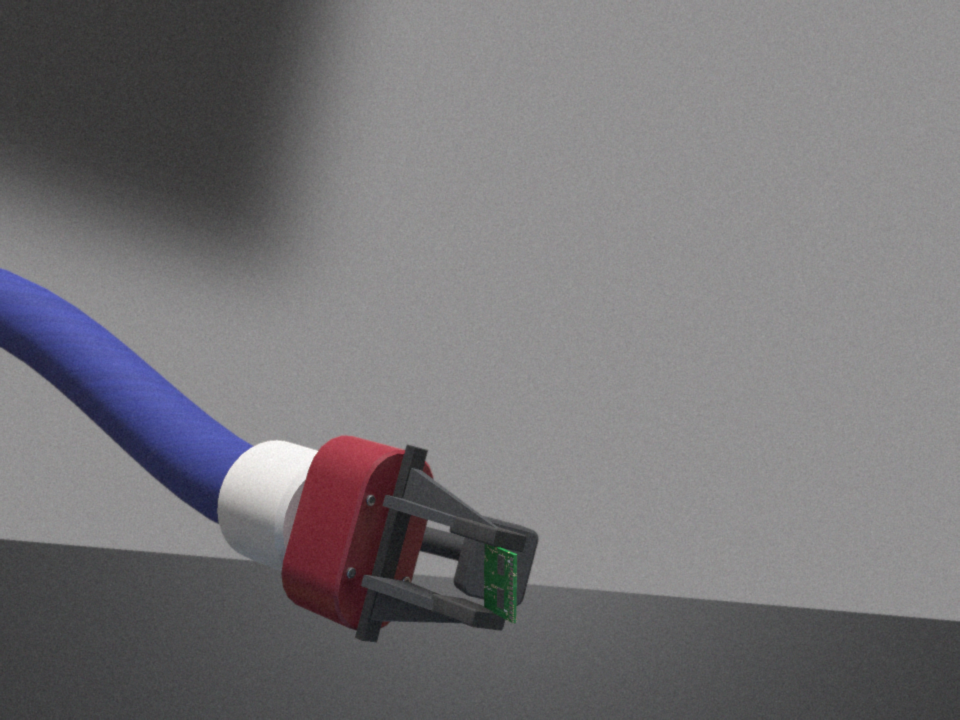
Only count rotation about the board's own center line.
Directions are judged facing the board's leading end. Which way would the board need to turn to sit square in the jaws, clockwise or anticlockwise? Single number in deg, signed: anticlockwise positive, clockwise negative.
-15
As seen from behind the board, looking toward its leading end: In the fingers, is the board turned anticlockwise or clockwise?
Clockwise
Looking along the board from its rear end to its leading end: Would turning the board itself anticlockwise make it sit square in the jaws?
Yes
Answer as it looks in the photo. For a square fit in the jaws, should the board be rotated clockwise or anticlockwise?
Clockwise
